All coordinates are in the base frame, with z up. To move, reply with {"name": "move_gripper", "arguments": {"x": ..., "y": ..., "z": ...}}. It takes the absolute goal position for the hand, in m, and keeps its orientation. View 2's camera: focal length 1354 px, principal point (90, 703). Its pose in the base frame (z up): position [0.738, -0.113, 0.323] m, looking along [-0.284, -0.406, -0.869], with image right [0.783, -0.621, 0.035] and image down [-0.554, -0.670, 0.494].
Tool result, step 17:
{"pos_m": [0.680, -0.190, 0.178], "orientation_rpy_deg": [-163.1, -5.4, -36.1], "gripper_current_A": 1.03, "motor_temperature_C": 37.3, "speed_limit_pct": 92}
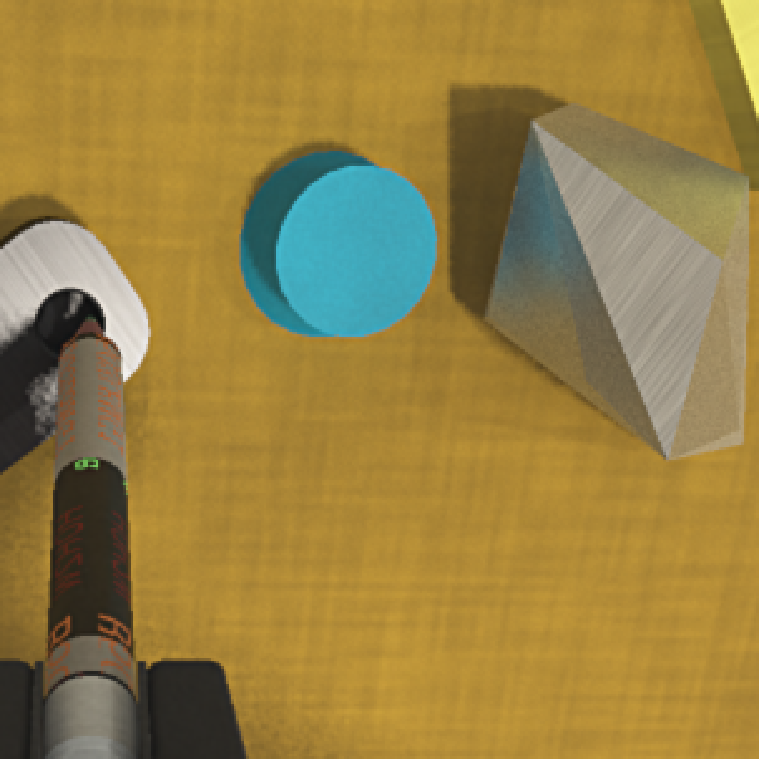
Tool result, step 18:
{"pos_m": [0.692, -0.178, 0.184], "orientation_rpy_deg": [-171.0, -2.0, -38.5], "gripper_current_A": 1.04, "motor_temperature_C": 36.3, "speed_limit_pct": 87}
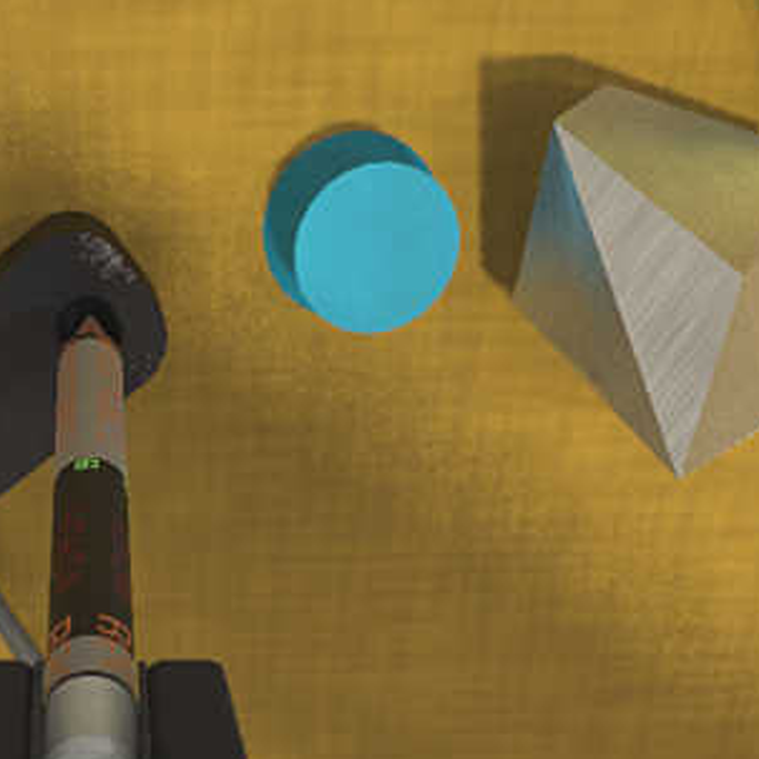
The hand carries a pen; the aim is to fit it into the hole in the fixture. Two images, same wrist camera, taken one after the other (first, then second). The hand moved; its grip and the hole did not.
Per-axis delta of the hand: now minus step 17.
[0.012, 0.012, 0.006]
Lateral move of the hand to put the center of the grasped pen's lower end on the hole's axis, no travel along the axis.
{"name": "move_gripper", "arguments": {"x": 0.690, "y": -0.180, "z": 0.184}}
